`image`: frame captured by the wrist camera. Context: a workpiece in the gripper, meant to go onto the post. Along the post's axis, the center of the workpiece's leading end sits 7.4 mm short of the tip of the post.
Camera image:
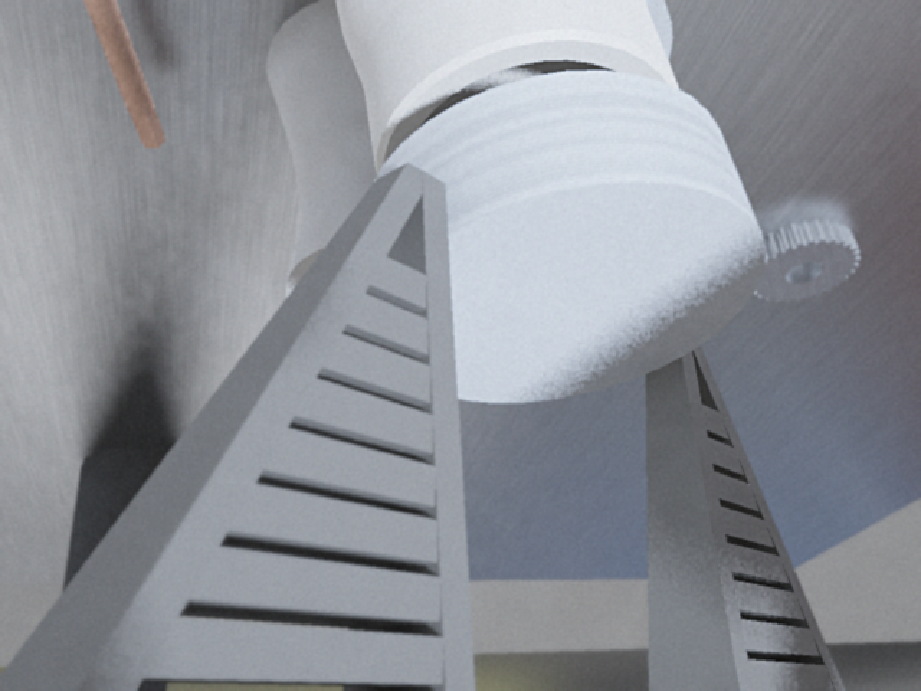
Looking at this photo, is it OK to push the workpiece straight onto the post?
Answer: Yes. It's lined up and straight, so slide it straight on.
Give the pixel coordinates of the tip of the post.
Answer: [531, 159]
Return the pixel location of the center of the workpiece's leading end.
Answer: [543, 208]
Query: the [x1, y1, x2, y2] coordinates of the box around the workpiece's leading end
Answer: [362, 68, 724, 308]
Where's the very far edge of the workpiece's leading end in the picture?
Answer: [567, 299]
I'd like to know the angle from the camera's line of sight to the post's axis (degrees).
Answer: 49.8
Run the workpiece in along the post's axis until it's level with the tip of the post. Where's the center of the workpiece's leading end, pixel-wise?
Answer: [531, 159]
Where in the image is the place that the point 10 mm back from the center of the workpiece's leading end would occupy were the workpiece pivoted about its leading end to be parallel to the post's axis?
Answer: [562, 280]
